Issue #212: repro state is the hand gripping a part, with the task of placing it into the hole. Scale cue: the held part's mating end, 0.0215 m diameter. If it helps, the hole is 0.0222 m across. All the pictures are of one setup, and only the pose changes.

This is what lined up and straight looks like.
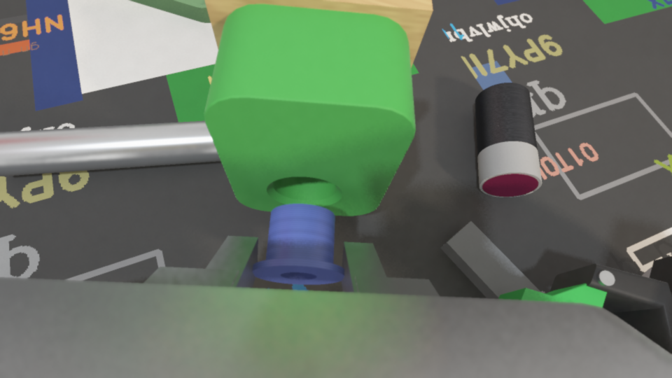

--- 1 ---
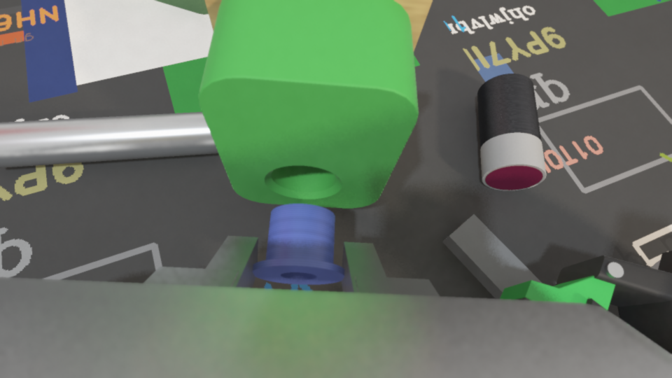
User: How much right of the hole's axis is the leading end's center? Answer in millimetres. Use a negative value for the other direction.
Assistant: +1
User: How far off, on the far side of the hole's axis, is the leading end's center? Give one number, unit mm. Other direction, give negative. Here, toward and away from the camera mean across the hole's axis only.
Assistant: +5
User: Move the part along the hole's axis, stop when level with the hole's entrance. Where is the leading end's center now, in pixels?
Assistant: [305, 189]

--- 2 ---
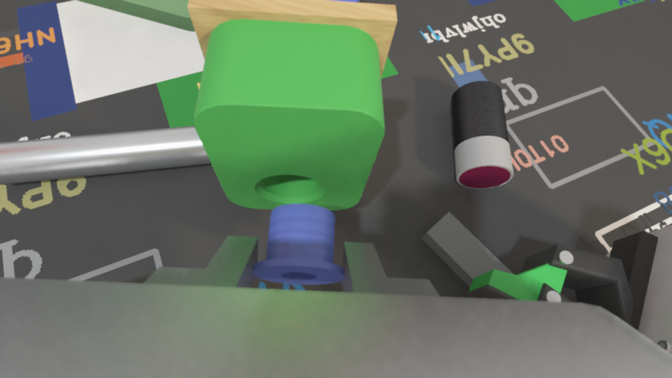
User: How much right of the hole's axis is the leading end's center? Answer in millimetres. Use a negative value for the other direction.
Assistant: +5
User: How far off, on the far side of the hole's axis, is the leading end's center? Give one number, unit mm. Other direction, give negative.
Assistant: -9
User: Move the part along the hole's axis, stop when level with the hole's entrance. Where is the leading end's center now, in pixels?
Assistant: [304, 180]

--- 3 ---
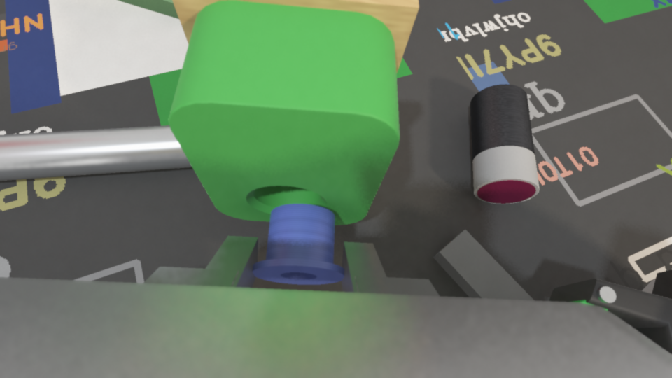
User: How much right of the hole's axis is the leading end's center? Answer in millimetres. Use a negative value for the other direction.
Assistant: +6
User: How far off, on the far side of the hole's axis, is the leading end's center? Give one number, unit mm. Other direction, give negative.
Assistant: +5
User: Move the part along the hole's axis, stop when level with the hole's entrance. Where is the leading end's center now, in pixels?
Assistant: [303, 209]

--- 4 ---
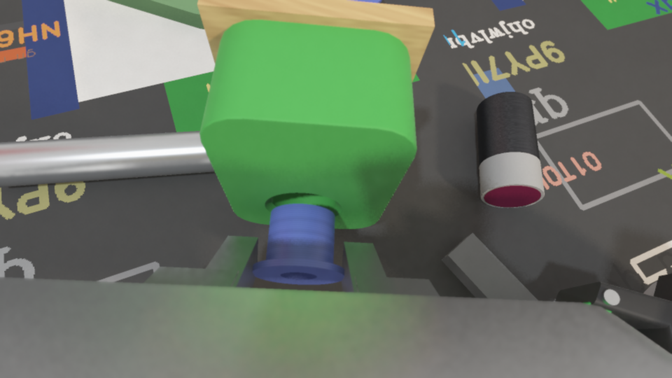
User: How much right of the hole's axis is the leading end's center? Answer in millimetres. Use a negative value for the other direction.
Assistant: 0
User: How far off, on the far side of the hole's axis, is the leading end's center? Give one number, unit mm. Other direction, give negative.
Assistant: 0
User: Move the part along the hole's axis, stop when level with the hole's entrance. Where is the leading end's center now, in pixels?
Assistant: [303, 208]

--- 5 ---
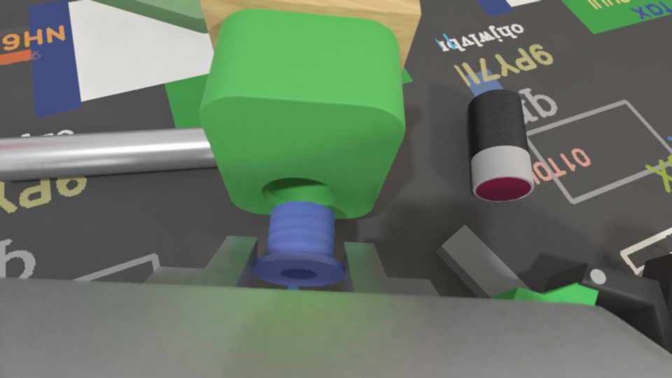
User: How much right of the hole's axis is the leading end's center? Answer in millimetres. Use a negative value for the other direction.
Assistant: +2
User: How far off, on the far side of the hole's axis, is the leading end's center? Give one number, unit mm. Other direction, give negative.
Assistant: -1
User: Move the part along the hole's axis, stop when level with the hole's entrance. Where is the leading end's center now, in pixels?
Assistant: [304, 194]

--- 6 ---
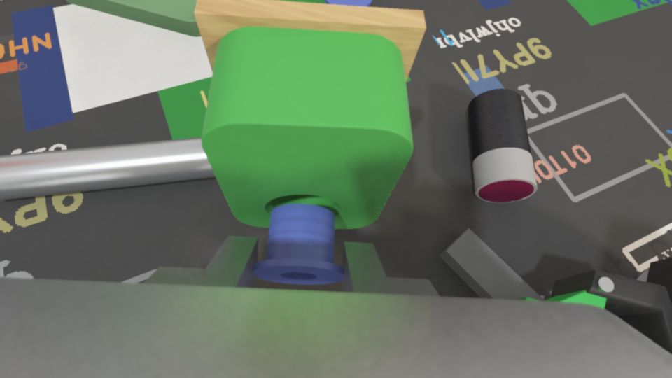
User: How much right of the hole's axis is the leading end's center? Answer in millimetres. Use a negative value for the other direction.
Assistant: 0
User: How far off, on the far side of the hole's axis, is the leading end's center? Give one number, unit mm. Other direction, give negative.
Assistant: -2
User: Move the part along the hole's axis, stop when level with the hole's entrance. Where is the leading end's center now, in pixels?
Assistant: [303, 207]

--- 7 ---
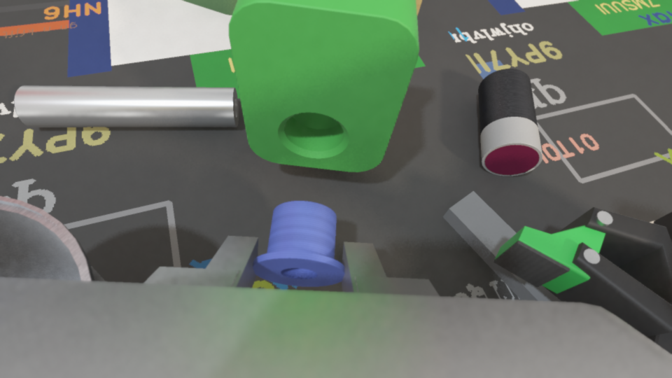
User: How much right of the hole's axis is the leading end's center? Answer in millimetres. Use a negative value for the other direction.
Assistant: +1
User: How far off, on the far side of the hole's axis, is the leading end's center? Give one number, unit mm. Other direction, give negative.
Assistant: +7
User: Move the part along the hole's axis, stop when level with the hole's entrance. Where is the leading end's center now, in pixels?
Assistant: [314, 148]
